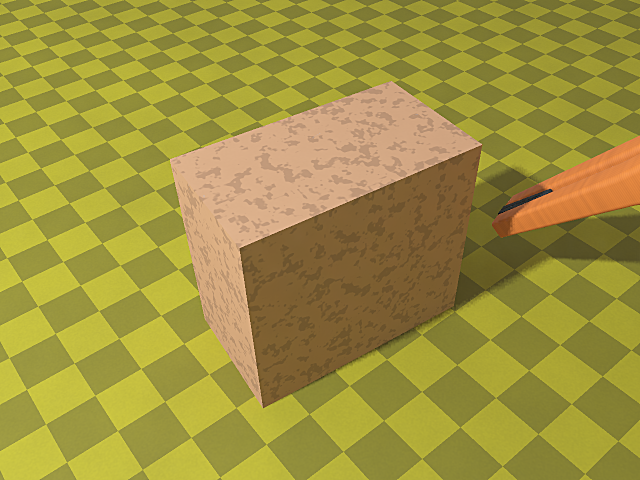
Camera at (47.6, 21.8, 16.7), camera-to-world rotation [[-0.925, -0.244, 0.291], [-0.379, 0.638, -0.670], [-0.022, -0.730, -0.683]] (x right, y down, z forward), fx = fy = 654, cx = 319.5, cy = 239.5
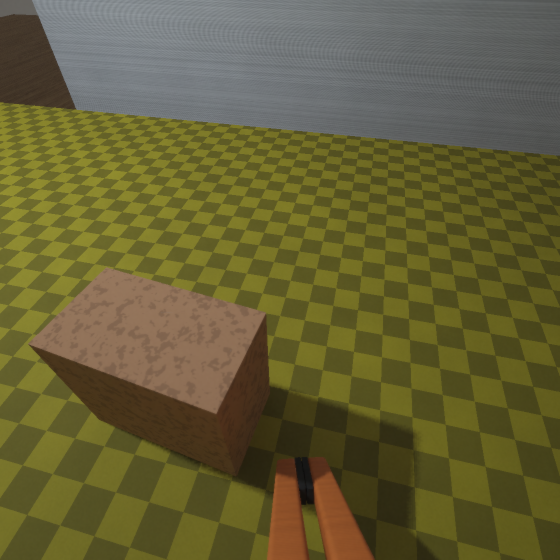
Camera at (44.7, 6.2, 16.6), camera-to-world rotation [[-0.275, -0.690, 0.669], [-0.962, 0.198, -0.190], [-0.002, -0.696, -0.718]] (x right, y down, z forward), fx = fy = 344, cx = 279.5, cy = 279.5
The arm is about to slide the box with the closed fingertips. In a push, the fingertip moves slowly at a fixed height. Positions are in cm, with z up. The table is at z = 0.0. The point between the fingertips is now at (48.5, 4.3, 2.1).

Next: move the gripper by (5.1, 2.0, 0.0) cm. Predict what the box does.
It slides, and turns counterclockwise by about 20° (seen from above).

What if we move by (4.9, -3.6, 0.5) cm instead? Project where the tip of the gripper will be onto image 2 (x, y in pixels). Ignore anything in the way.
(339, 334)

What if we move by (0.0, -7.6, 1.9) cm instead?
(489, 390)

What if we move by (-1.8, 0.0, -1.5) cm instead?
(314, 524)
